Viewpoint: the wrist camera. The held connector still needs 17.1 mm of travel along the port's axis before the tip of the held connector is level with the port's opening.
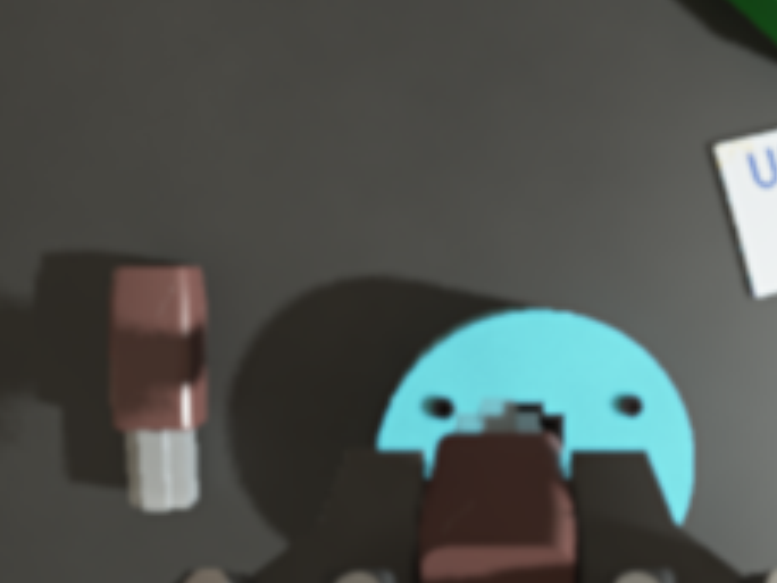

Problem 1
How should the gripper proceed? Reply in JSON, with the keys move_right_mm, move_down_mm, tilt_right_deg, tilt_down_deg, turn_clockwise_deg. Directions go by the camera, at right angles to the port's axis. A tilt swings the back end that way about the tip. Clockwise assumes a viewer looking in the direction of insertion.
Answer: {"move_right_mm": 5.7, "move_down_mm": 4.6, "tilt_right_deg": 4, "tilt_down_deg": -11, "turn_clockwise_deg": 0}
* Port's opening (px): (523, 439)
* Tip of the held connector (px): (497, 432)
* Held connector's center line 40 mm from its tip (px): (497, 576)
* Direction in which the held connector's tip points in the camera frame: [0.00, -0.37, 0.93]
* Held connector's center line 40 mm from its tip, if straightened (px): (527, 508)
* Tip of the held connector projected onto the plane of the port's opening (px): (489, 413)
